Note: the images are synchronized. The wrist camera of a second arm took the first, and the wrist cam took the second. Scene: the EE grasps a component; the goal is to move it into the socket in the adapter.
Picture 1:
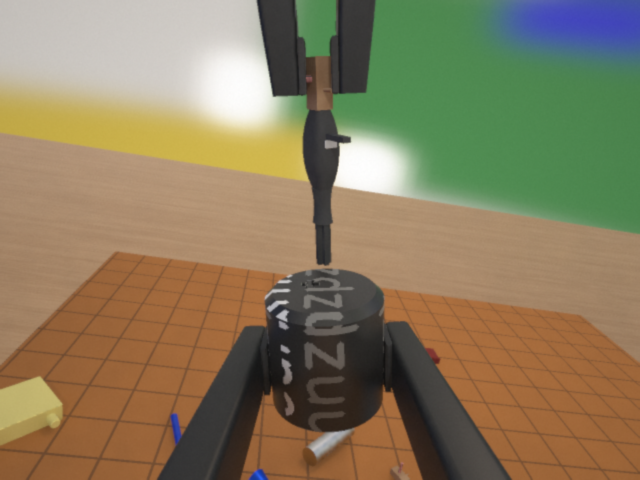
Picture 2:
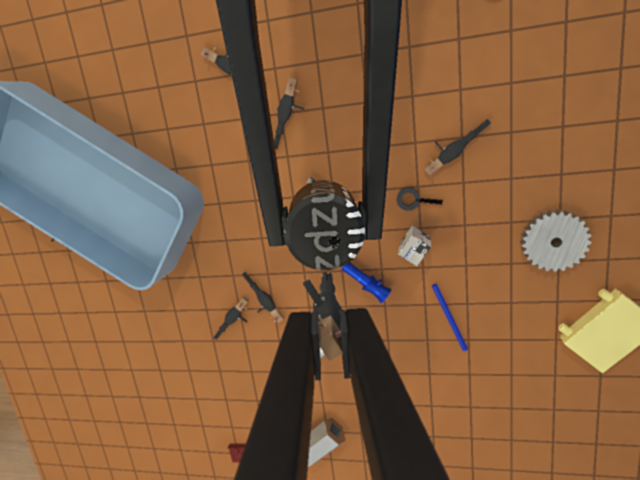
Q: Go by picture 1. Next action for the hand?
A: Roll the component 26° clockwise, as seen from its back end. Move the component 4.4 mm left and 14.8 mm towards the camera. Then push it straight in.

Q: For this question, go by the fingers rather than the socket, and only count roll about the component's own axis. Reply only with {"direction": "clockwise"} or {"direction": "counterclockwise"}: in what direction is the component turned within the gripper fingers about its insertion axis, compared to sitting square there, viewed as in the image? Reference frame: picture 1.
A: {"direction": "counterclockwise"}

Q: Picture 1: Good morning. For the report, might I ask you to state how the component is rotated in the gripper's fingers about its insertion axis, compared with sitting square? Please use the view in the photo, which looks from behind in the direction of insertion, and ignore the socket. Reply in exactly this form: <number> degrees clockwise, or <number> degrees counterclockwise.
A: 26 degrees counterclockwise

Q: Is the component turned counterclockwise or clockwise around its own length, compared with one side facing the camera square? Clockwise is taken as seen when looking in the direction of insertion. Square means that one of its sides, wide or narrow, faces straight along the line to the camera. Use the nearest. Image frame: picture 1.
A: Counterclockwise

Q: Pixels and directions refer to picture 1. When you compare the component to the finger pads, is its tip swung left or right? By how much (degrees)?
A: 0°
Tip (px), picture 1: [323, 263]
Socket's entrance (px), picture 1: [310, 283]
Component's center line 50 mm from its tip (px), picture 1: [319, 98]
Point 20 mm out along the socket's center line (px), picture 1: [307, 217]
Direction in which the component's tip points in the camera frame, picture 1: [0.04, 0.93, 0.35]
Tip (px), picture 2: [326, 276]
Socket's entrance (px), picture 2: [334, 242]
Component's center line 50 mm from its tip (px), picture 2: [329, 331]
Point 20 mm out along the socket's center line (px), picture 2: [336, 258]
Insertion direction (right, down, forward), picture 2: [0.01, -0.30, 0.95]
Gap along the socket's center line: 0.2 mm
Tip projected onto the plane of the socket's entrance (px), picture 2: [326, 275]
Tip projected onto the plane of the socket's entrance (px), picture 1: [323, 263]

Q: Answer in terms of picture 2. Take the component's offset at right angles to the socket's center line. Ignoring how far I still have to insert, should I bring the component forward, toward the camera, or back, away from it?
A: I should bring it forward.

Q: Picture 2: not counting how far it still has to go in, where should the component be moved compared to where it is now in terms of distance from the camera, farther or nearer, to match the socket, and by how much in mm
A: nearer, 14.7 mm
